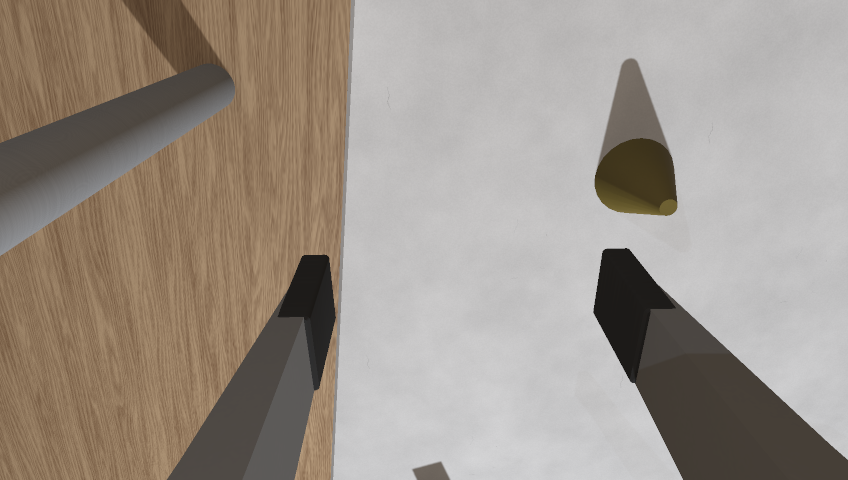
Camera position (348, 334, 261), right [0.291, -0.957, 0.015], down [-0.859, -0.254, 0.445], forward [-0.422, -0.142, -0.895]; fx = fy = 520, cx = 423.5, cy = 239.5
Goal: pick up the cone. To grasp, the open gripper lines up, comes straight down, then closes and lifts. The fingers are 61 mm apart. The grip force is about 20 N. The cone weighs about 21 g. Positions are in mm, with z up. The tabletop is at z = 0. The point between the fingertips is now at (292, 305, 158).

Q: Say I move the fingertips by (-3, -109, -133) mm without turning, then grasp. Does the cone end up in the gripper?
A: Yes

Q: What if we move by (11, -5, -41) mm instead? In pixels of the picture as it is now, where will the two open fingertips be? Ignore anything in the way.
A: (378, 187) and (585, 182)

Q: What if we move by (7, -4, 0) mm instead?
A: (356, 268) and (625, 262)

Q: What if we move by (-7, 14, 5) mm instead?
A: (262, 309) and (534, 303)

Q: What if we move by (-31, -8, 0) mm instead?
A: (337, 392) and (573, 387)
